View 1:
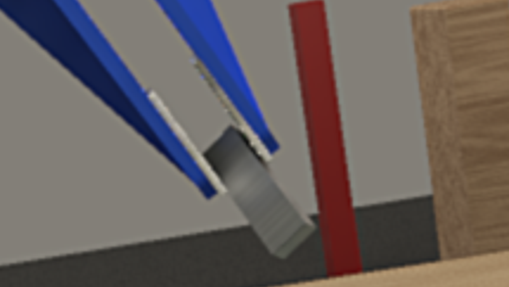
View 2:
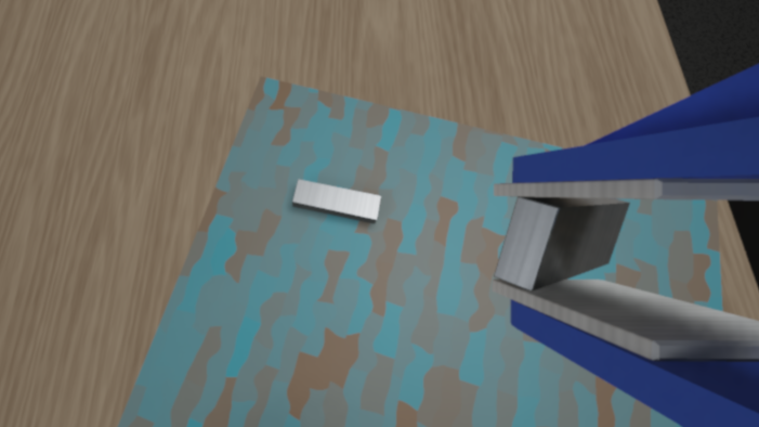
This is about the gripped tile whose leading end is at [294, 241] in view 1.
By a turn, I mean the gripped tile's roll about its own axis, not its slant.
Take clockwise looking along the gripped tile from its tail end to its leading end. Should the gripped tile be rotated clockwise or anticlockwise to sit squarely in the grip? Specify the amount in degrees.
anticlockwise, 15.4°

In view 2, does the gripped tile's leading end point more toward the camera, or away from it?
away
